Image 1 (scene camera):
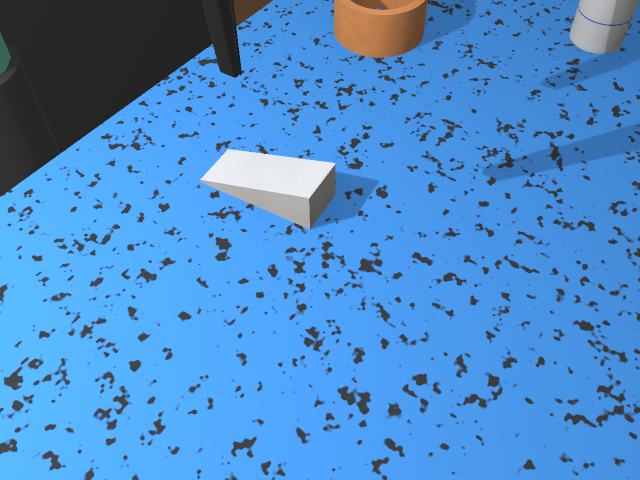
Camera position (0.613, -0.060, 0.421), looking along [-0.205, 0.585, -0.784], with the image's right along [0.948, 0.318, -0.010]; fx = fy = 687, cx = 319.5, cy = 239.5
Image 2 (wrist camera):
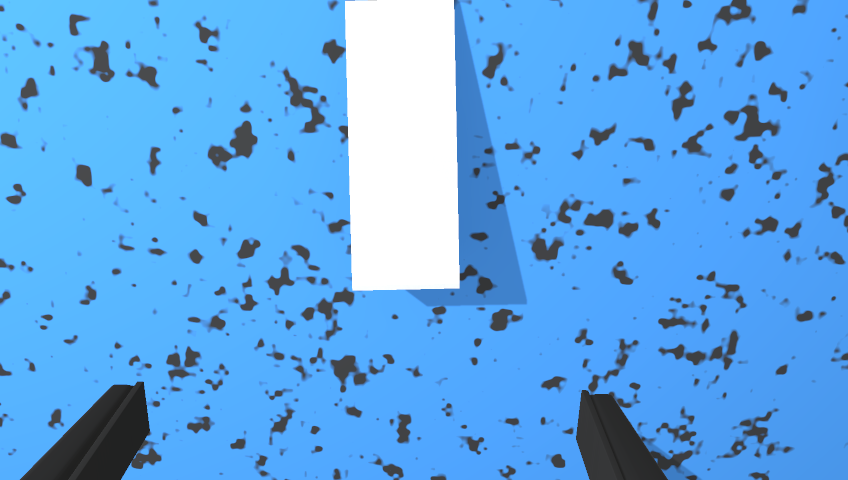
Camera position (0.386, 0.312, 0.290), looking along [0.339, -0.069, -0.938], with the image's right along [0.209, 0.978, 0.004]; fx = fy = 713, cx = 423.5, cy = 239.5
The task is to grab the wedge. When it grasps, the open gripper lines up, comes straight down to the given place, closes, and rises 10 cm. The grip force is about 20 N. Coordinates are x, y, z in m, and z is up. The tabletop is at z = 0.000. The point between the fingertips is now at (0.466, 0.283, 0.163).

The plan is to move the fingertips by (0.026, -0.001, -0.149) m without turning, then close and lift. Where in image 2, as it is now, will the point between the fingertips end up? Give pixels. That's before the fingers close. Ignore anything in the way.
(403, 258)

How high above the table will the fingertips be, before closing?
0.014 m

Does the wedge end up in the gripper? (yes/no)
yes

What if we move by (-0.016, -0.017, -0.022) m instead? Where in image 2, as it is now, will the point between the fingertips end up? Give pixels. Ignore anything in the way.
(284, 311)

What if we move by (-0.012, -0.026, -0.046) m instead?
(272, 289)

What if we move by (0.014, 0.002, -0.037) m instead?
(393, 373)

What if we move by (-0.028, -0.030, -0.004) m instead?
(187, 313)

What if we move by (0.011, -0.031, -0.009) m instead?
(248, 453)

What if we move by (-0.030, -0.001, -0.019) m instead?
(333, 247)
